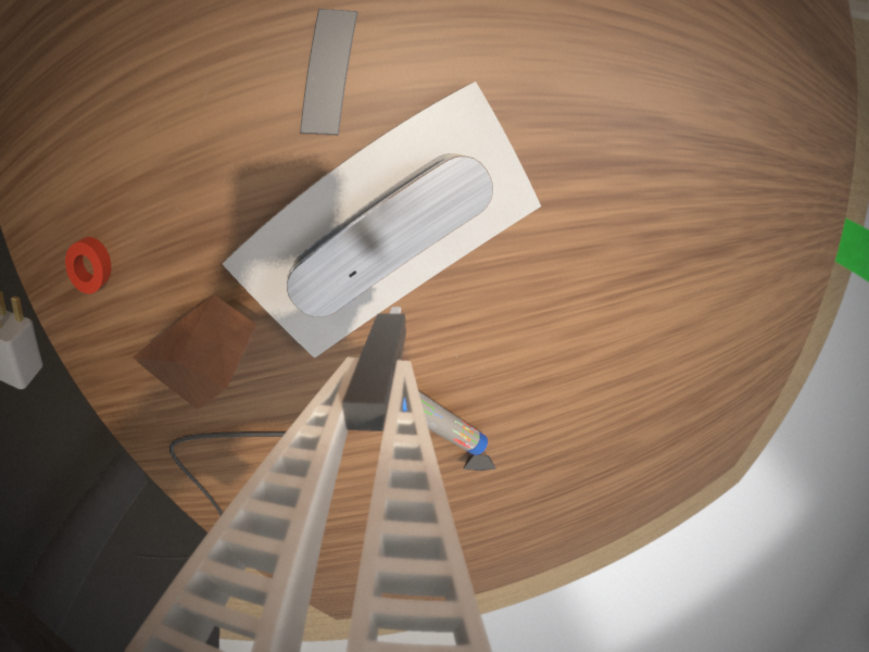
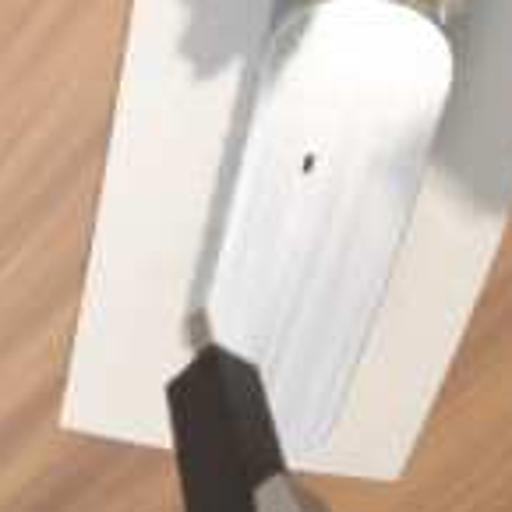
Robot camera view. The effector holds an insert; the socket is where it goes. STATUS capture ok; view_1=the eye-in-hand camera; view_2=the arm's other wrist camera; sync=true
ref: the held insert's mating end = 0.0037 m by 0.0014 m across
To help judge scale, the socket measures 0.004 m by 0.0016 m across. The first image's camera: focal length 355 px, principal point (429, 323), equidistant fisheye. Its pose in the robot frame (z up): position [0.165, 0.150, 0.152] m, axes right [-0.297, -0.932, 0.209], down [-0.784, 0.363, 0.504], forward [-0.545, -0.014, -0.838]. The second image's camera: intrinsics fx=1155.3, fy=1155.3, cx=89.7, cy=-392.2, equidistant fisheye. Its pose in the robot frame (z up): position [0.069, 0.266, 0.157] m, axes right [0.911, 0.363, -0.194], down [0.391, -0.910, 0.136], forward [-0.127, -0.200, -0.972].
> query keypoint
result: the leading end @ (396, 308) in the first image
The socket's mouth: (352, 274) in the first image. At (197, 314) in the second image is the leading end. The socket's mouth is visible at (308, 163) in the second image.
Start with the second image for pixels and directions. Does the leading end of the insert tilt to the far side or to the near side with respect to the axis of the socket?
far side

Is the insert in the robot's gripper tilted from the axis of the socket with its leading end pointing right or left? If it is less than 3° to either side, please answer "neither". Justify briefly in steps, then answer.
Leading end at (197, 314)
30 mm back along its center line: (229, 458)
If it were straight, that would be at (165, 475)
The difference has a component of 61.2 px right
At about 8.77 px/mm, that's 61.2 / 8.77 = 7.0 mm
Its tail end leans asin(7.0 / 30) = 13° that way, so its leading end points left
Answer: left

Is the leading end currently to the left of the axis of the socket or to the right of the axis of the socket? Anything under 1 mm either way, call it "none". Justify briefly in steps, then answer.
Leading end at (197, 314), socket at (308, 163)
Gap along the axis ≈ 26.1 mm
Pushed straight in, it lands at (217, 204)
Its miss has a component of 86.0 px left
Scale that way ≈ 6.58 px/mm
Offset = 86.0 / 6.58 = 13.1 mm
Answer: left

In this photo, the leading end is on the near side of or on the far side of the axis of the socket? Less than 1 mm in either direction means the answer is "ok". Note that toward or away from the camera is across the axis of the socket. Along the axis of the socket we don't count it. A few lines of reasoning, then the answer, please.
The second image: leading end at (197, 314), socket at (308, 163)
The first image: leading end at (396, 308), socket at (352, 274)
Let g be the gap along the axis, d the offset away from the second image's camera, and s the offset to the right in the second image
s ≈ -13.1 mm
In the second image it looks 22.0 mm out along the axis: 0.58 g + 0.82 d + 0.05 s = 22.0
In the first image it looks 13.3 mm out along the axis: 0.38 g - 0.61 d - 0.7 s = 13.3
Solving: g = 25.9 mm, d = 9.3 mm
Answer: far side
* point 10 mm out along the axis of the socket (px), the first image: (353, 283)
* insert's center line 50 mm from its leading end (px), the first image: (374, 384)
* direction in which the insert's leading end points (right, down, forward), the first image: [0.03, -0.42, 0.91]
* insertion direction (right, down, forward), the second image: [0.19, -0.14, 0.97]
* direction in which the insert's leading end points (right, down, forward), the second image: [-0.04, -0.03, 1.00]
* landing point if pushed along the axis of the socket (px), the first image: (388, 280)

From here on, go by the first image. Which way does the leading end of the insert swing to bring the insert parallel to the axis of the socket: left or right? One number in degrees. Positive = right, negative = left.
-13

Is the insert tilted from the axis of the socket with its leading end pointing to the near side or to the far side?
far side

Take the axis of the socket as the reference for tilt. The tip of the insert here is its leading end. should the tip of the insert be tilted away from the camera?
no
